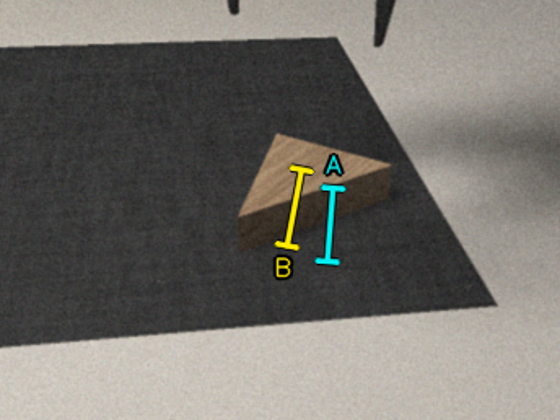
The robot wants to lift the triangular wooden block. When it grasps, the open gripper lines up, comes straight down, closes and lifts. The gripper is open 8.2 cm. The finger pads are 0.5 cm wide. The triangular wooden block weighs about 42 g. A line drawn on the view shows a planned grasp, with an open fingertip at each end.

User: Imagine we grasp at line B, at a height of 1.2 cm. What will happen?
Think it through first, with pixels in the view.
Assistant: Open fingertips: [287, 245] and [301, 169]
Way in: a finger hits the triangular wooden block at [298, 154].
Answer: A finger hits the triangular wooden block on the way in.
